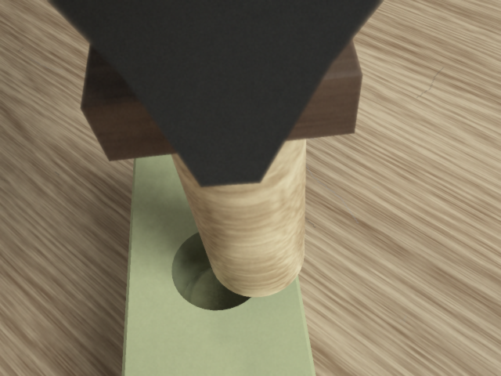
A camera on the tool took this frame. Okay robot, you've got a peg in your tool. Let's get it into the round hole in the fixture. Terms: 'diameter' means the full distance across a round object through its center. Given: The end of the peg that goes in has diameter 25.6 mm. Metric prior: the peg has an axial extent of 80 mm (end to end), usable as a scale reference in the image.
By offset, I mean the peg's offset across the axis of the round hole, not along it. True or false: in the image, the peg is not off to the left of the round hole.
True

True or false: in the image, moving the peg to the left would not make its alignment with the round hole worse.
True

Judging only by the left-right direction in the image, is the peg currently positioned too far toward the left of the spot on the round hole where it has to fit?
No

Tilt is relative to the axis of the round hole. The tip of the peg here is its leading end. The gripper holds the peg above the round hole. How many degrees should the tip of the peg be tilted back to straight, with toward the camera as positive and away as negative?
+4.6°

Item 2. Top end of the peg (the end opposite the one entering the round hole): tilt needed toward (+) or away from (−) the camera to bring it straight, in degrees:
-4.6°

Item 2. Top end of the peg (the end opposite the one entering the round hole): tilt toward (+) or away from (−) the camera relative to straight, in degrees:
4.6°

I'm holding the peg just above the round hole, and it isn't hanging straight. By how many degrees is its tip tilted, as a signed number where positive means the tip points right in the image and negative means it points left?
4.0°

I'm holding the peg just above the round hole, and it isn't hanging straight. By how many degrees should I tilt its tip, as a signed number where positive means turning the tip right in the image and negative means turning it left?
-4.0°

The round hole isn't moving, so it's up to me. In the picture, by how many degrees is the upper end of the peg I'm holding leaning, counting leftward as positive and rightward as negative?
4.0°
